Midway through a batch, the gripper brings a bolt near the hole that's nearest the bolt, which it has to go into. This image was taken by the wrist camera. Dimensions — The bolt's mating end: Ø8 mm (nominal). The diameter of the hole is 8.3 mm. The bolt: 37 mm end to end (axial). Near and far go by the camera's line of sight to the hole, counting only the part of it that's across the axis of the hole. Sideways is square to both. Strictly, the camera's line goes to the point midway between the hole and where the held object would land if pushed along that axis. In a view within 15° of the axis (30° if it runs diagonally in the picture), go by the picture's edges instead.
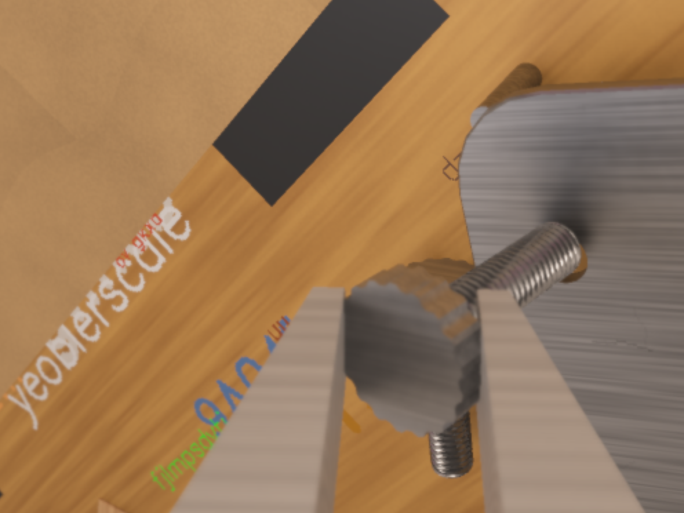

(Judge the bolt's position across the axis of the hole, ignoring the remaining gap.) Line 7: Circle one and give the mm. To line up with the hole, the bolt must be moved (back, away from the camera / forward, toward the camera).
Back, away from the camera, 3 mm
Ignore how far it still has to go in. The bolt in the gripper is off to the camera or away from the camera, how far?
To the camera, 3 mm.
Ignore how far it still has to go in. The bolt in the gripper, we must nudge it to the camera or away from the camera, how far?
Away from the camera, 3 mm.
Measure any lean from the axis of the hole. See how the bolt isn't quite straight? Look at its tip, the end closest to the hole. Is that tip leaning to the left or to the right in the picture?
Right
